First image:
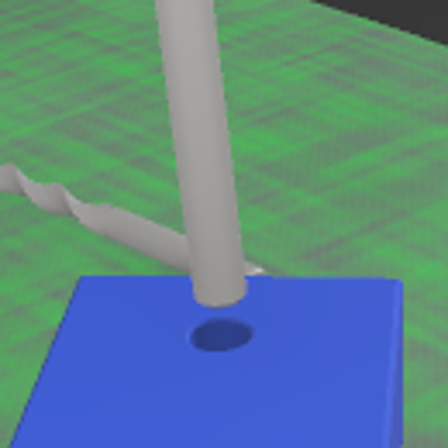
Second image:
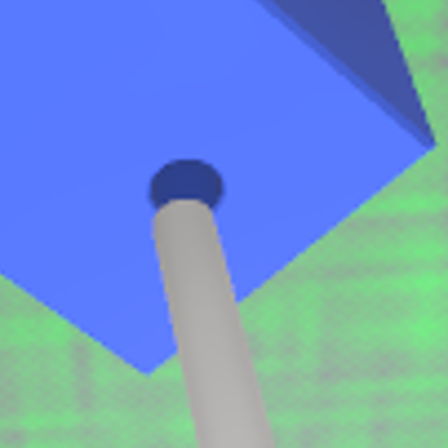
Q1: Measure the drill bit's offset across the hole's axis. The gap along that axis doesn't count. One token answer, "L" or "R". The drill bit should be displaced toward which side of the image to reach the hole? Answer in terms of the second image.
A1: R
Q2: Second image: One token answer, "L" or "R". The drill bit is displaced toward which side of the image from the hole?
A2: L
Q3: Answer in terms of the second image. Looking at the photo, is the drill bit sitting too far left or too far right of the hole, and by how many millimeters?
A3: Too far left, 0.7 mm
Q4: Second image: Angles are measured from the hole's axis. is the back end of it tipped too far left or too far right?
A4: right
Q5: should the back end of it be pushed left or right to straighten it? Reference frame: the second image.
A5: left
